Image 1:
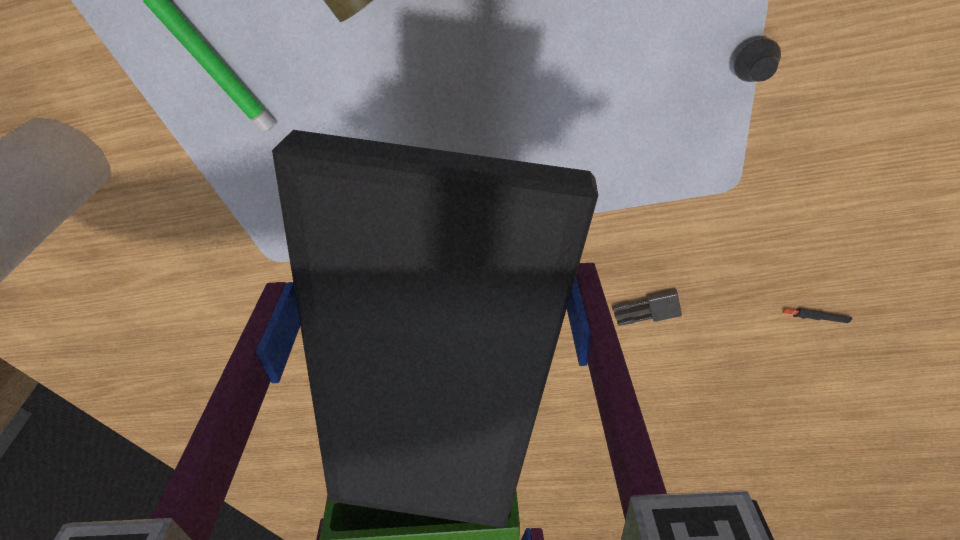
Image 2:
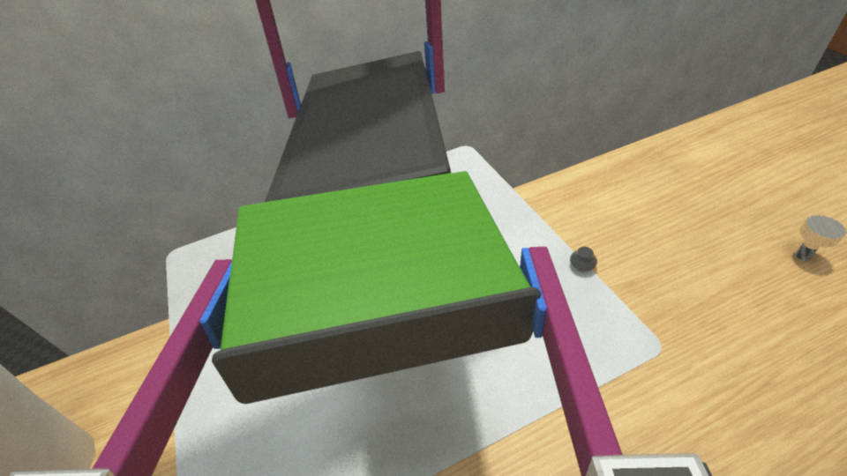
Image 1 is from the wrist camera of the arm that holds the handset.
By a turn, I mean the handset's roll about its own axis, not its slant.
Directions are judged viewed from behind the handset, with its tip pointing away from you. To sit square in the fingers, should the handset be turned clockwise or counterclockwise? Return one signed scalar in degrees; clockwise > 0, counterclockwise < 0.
-7
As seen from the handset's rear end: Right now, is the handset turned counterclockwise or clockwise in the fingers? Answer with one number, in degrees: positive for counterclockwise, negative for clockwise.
-7
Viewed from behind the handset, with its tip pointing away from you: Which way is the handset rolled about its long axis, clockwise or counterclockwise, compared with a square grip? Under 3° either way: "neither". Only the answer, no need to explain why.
clockwise
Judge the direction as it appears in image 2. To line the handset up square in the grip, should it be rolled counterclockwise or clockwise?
clockwise
